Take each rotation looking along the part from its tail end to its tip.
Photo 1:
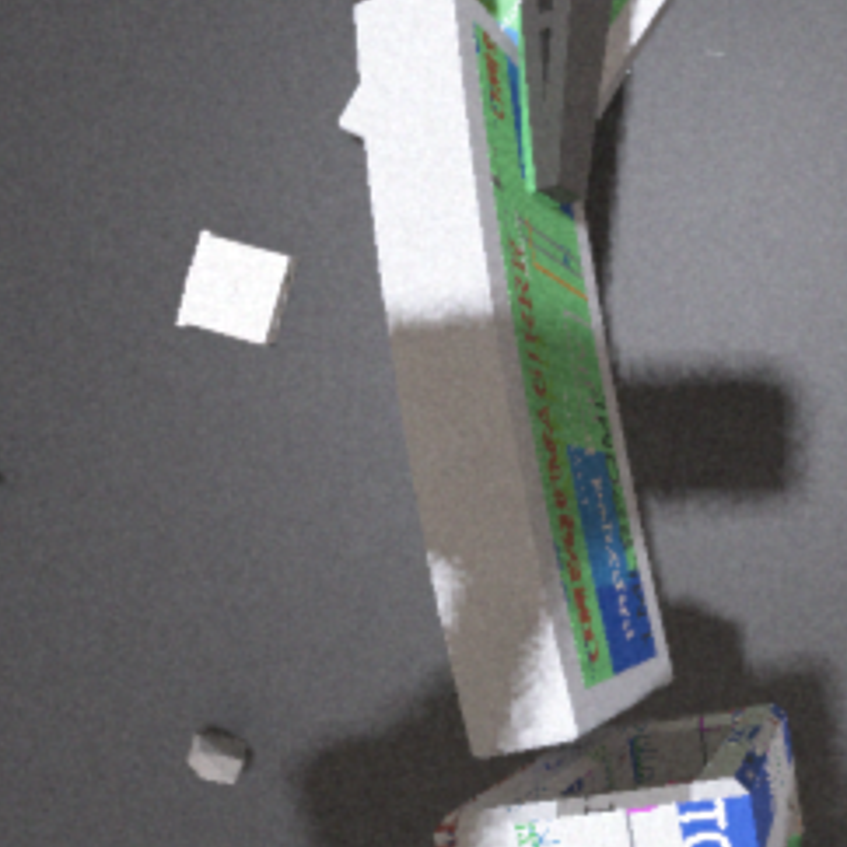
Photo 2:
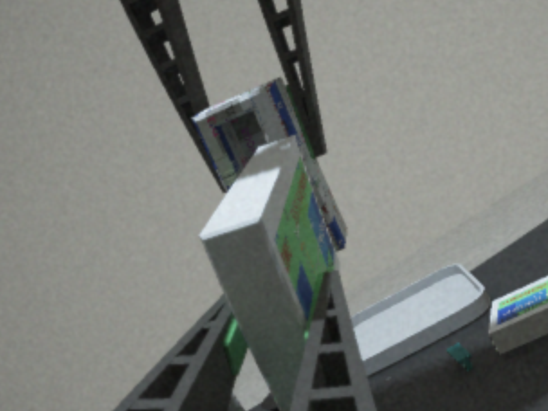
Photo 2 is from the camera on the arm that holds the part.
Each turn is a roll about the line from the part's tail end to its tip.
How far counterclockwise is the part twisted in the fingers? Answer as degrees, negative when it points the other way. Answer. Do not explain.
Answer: 10
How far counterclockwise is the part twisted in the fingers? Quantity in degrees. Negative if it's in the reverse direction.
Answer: 10
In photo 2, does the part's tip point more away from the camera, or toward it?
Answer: away
